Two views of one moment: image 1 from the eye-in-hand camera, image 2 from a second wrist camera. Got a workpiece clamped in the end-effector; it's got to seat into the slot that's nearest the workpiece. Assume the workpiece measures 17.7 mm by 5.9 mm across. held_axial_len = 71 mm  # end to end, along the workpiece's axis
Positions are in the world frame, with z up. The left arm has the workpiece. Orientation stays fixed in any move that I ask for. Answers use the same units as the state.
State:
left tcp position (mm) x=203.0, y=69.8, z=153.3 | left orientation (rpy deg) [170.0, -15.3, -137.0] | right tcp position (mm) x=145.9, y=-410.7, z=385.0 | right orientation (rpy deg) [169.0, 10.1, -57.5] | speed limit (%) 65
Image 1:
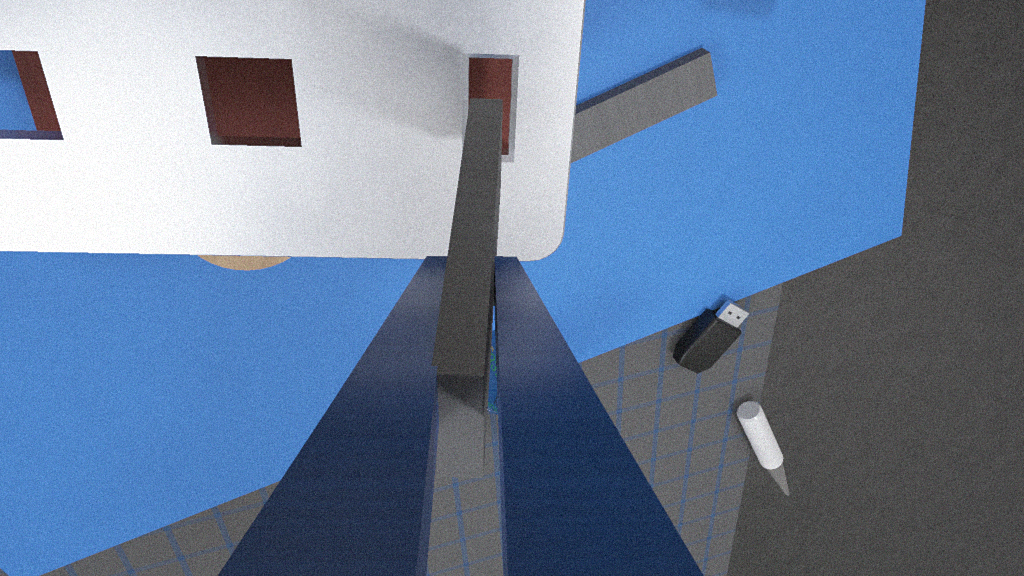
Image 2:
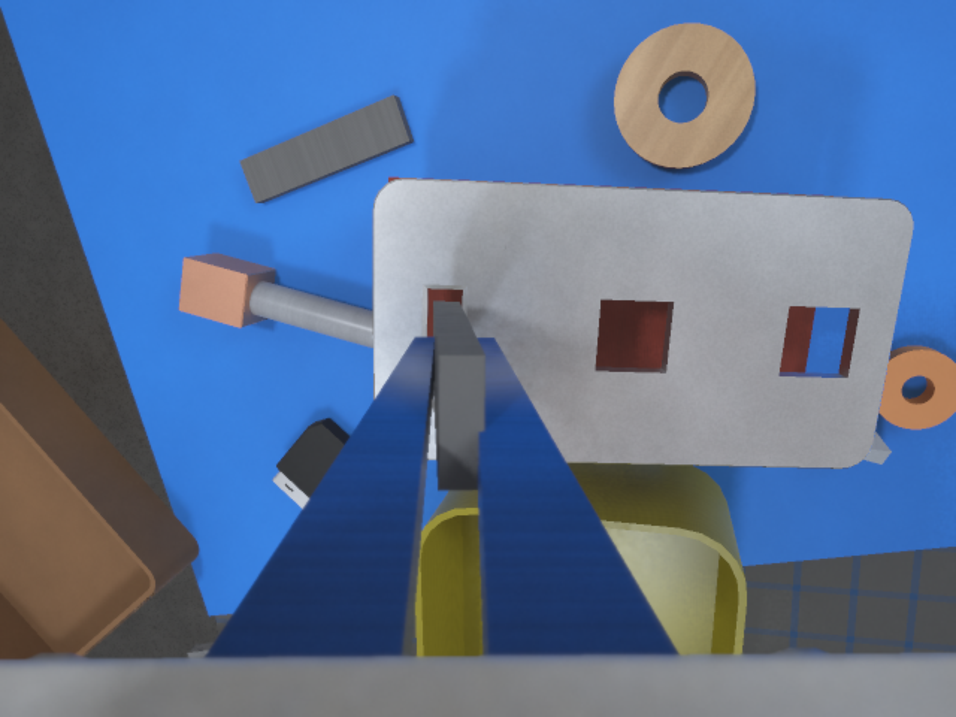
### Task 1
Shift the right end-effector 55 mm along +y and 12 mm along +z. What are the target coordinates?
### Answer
x=145.9, y=-355.7, z=397.0
